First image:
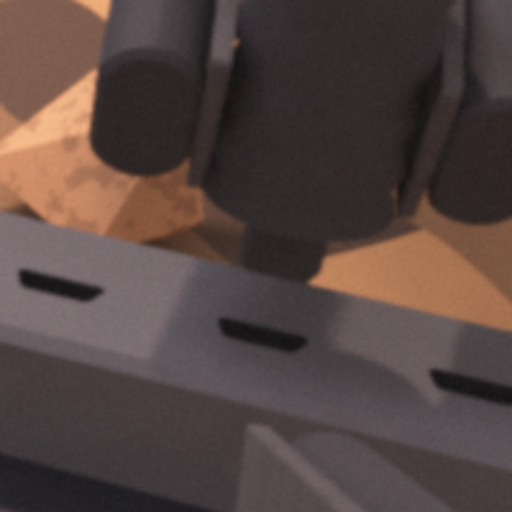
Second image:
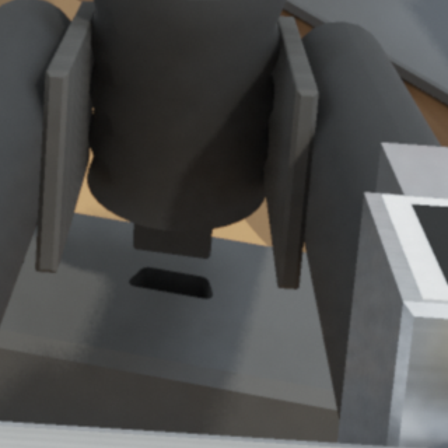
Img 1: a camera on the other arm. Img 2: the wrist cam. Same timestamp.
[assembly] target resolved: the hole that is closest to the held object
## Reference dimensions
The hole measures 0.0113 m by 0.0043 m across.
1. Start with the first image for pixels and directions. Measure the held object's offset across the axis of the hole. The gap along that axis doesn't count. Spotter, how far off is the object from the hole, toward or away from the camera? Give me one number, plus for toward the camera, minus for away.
-2.4 mm
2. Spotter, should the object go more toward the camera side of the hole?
Yes
